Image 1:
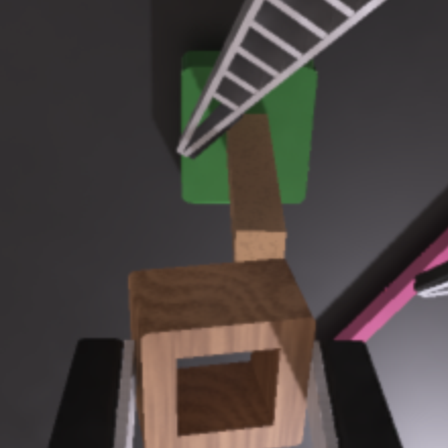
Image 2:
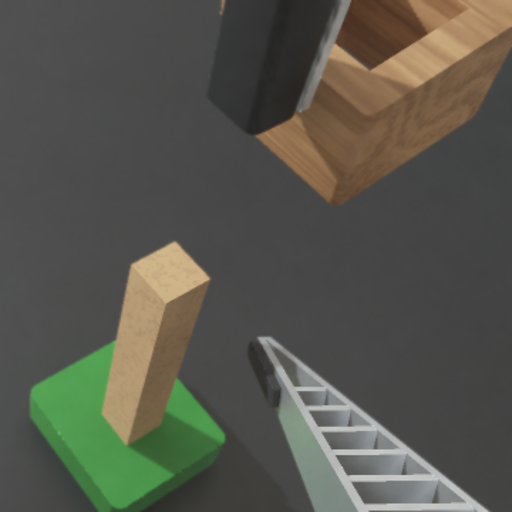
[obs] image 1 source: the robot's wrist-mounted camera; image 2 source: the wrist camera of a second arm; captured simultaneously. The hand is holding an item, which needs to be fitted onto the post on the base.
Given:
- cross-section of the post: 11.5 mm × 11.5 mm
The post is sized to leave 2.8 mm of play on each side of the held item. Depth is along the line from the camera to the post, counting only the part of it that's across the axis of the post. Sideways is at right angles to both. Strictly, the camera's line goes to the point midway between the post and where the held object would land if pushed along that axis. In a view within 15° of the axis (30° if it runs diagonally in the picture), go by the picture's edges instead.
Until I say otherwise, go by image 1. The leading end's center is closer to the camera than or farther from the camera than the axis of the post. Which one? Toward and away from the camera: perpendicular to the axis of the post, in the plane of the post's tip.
Closer
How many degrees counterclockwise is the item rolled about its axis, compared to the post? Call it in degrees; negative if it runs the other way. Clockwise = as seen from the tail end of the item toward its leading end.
0
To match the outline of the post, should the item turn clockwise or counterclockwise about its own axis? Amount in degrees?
0°
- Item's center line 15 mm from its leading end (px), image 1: [223, 380]
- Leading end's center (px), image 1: [207, 328]
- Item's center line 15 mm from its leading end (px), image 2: [364, 24]
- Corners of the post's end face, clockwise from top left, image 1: [236, 231], [286, 231], [282, 273], [234, 273]
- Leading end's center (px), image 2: [339, 103]
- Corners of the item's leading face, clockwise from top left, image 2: [208, 94], [344, 11], [478, 113], [335, 209]
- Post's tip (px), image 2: [170, 271]
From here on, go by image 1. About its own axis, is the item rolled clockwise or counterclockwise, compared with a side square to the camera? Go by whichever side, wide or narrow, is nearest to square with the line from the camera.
Clockwise
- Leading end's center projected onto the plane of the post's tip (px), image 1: [204, 204]
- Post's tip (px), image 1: [259, 253]
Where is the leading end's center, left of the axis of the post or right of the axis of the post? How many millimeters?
Left, 12 mm
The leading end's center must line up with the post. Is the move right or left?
Right
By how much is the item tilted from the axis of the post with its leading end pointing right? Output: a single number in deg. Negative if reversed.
-10
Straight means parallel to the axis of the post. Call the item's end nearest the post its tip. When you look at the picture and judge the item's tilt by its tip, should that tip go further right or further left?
The tip should go further right.
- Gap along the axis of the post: 47 mm
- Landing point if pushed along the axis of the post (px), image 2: [259, 287]
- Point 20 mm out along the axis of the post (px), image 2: [188, 204]
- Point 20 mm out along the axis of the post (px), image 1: [265, 302]
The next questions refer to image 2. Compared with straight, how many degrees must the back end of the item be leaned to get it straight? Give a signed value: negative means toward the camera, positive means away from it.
+8°
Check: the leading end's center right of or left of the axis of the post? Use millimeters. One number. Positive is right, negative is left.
18
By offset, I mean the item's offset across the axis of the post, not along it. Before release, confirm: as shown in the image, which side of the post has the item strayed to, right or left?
Right
